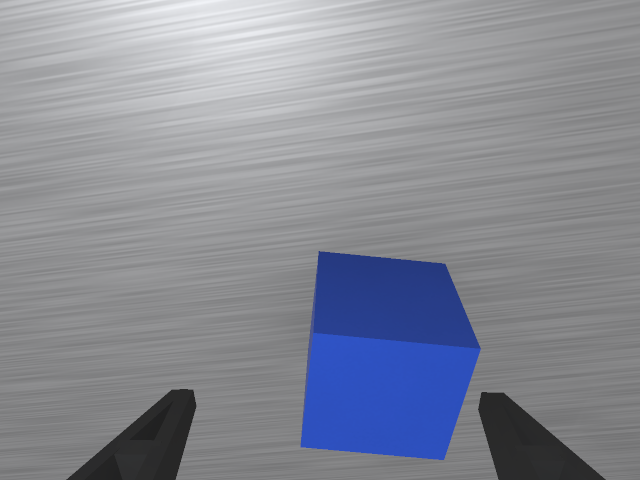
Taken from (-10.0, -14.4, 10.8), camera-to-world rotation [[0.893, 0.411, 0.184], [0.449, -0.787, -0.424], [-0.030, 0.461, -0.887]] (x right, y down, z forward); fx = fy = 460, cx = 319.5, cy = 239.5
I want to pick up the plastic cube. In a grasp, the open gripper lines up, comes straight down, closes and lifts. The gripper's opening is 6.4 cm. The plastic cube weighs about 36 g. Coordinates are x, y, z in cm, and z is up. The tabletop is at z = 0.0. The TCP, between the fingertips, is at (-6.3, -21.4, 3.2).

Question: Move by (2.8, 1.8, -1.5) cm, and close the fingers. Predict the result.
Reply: A finger hits the plastic cube on the way in.

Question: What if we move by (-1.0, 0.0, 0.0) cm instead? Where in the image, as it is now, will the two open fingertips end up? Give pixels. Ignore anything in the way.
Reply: (152, 382) and (441, 385)

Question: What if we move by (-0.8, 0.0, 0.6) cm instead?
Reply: (154, 406) and (457, 410)
